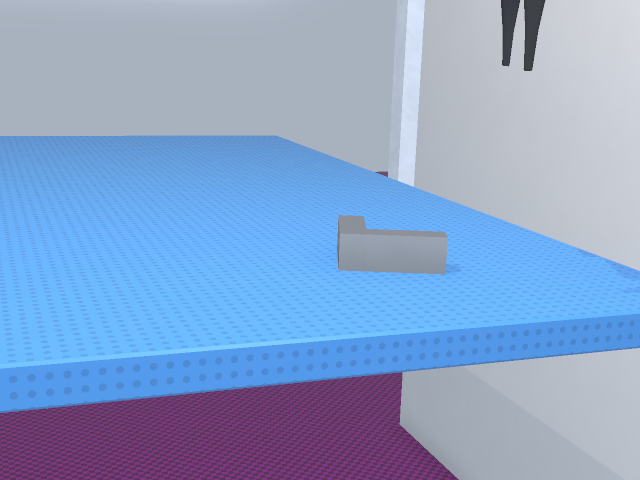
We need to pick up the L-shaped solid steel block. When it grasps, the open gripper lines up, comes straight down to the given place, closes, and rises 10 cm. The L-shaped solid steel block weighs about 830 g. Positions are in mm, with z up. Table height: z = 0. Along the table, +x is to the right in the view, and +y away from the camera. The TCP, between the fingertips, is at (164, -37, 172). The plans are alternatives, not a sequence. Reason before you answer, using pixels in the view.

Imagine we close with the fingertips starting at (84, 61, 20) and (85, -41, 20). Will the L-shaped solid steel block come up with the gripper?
Open fingertips: (389, 235) and (399, 263)
Their height above the table: 20 mm
Way in: clear.
The fingers overlap it by 12 mm from their tips.
Width at the pads: 23 mm
Once gripped, the pads press on it about 5° from head-on.
Weight: about 830 g
Center of mass: (375, 246), 22 mm horizontally from the middle of where it's gripped
The pads can hold that.
Answer: Yes.

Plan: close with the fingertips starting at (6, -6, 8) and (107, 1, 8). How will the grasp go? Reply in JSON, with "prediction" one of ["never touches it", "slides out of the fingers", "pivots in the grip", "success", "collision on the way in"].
Open fingertips: (299, 263) and (421, 265)
Their height above the table: 8 mm
Way in: a finger hits the L-shaped solid steel block at (427, 236).
Answer: {"prediction": "collision on the way in"}

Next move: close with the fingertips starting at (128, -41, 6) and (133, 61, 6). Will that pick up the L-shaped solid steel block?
Open fingertips: (453, 281) and (443, 252)
Their height above the table: 6 mm
Way in: clear.
The fingers overlap it by 26 mm from their tips.
They only catch its edge, so the first finger pushes it aside.
Answer: No

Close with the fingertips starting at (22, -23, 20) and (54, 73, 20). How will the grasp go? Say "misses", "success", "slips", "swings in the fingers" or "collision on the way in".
Open fingertips: (319, 254) and (355, 230)
Their height above the table: 20 mm
Way in: a finger hits the L-shaped solid steel block at (357, 218).
Answer: collision on the way in

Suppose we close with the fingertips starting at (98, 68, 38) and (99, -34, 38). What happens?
Open fingertips: (405, 213) and (417, 238)
Their height above the table: 38 mm
Way in: clear.
Between the pads: nothing. They close 6 mm short of it.
Answer: The fingers miss it, and close on air.

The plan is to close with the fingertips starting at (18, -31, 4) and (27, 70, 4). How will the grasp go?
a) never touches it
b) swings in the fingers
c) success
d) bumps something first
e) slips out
Open fingertips: (314, 276) and (324, 247)
Their height above the table: 4 mm
Way in: clear.
Between the pads: nothing. They close 9 mm to the side of it.
Answer: a
